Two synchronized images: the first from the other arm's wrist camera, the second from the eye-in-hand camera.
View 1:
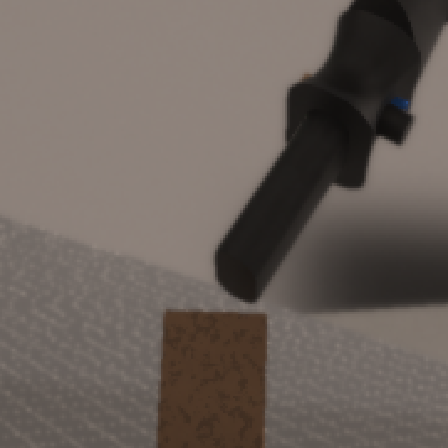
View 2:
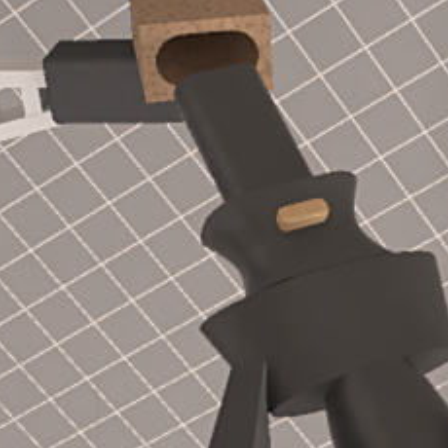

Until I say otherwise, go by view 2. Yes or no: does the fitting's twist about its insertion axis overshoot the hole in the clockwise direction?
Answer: Yes

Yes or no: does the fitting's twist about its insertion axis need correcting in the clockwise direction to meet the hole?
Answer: No

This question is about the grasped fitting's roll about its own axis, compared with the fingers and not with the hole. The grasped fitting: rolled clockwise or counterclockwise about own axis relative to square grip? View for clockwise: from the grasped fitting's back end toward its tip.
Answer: Clockwise

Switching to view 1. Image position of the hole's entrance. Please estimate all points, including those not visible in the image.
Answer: [219, 318]

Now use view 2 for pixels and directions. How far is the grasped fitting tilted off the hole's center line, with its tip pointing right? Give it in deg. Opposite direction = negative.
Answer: -7

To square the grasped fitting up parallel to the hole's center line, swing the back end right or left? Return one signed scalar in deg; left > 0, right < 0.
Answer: 7

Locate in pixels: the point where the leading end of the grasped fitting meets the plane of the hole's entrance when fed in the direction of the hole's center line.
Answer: [210, 69]

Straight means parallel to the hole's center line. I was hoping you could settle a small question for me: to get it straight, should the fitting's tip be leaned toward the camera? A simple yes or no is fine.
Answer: No

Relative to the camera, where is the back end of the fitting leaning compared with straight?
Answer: Away from the camera

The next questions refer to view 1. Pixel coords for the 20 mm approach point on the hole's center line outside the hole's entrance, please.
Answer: [226, 145]

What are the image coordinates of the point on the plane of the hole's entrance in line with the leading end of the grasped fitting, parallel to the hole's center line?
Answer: [233, 319]

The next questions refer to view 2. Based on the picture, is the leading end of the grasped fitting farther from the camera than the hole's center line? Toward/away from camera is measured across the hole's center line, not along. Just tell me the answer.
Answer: Yes

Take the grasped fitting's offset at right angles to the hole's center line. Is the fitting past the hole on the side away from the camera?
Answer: Yes

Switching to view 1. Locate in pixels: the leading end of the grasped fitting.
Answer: [235, 278]

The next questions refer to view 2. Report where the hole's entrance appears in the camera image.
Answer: [207, 58]

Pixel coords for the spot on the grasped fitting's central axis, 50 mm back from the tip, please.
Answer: [378, 403]

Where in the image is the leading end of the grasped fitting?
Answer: [214, 82]

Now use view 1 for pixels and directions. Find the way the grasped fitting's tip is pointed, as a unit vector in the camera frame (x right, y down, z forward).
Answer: [-0.53, 0.69, -0.49]

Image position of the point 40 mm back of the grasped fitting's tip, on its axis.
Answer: [395, 33]

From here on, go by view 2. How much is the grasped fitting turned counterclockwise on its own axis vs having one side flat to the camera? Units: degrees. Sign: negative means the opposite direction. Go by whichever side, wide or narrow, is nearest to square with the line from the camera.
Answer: -24

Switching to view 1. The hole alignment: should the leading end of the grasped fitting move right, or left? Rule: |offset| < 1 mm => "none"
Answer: Left

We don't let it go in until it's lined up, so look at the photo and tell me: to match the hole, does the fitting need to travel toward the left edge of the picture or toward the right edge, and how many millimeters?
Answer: Toward the left edge, 1.7 mm
